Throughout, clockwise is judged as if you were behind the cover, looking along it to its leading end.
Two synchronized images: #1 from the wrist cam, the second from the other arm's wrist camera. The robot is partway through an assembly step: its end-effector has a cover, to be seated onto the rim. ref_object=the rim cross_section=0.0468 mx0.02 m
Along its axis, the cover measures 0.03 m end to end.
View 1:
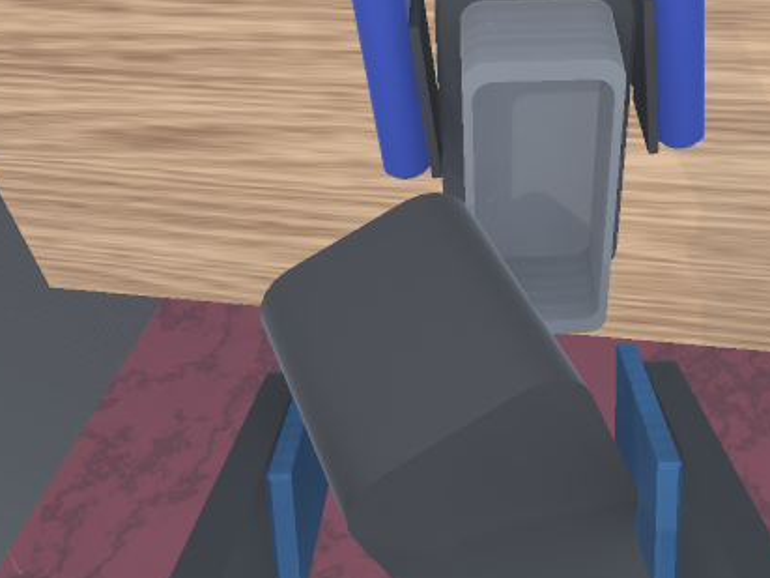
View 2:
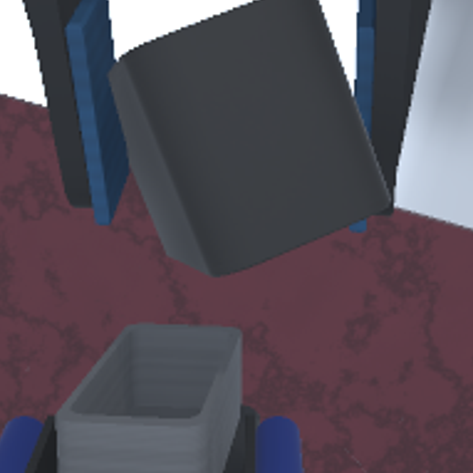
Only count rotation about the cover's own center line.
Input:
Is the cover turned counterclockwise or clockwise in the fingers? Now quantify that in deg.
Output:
Counterclockwise, 19 degrees
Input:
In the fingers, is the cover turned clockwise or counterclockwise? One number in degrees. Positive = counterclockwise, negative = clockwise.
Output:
19
